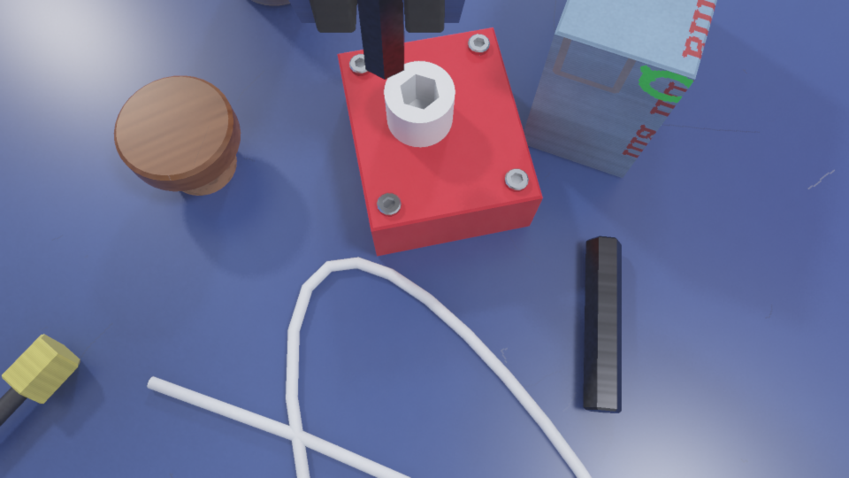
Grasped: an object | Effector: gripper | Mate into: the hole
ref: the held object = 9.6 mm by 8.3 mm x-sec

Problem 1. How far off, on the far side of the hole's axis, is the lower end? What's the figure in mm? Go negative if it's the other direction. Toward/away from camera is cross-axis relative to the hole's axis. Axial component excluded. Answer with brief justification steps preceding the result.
Lower end at [385, 62], hole at [419, 91]
Gap along the axis ≈ 14.2 mm
Pushed straight in, it lands at [388, 96]
Its miss has a component of 4.0 px towards the camera
Scale that way ≈ 3.69 px/mm
Offset = 4.0 / 3.69 = 1.1 mm
=> -1.1

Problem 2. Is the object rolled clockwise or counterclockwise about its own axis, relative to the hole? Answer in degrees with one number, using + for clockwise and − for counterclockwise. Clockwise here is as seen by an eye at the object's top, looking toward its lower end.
12

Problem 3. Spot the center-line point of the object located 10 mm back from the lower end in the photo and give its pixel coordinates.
[383, 33]

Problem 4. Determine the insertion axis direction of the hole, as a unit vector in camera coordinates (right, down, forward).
[-0.01, 0.33, 0.94]

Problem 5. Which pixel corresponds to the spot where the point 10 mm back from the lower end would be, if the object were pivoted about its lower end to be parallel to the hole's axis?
[382, 33]

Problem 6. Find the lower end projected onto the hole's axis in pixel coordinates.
[419, 56]
